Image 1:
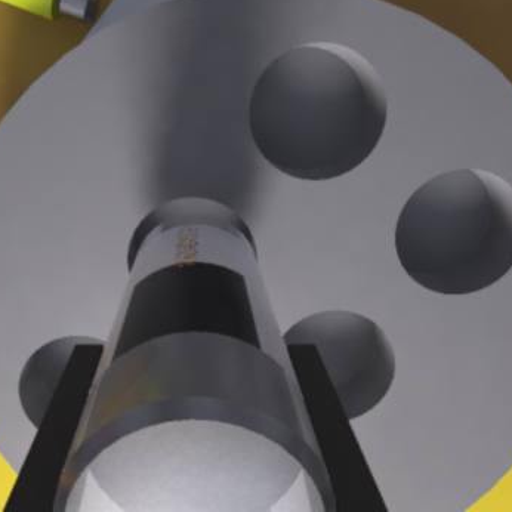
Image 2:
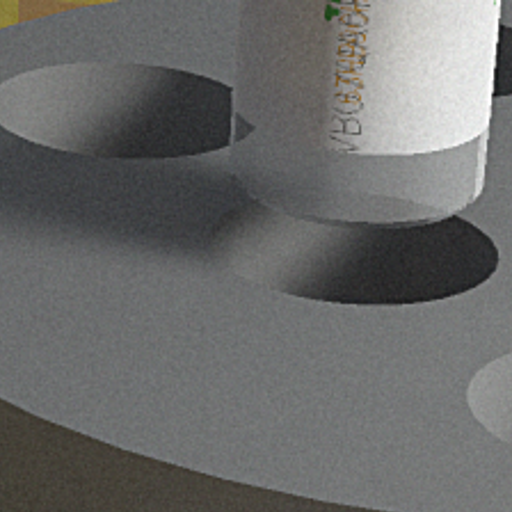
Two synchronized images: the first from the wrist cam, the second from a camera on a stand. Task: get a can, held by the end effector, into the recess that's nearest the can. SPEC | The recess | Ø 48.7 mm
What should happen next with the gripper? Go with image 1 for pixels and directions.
It's lined up and straight, so push it straight in.
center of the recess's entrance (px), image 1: (192, 260)
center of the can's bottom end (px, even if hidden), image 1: (195, 270)
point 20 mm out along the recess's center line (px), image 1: (191, 284)
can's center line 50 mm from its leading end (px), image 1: (195, 358)
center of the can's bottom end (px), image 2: (355, 184)
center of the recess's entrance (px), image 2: (354, 246)
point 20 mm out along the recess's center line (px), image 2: (362, 134)
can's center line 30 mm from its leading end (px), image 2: (368, 13)
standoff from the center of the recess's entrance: 10.6 mm
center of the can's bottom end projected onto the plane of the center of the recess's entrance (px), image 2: (351, 242)
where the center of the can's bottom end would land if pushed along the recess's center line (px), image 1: (195, 258)
